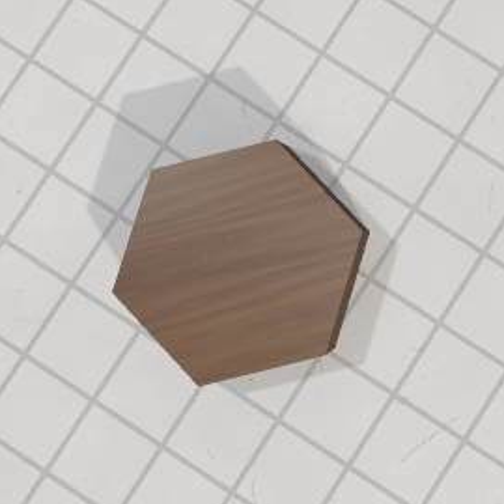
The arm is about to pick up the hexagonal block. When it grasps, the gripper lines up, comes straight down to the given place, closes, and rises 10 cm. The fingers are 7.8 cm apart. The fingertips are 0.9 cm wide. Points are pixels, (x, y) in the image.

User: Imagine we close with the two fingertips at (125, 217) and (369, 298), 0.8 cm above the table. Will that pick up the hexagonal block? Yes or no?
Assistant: Yes
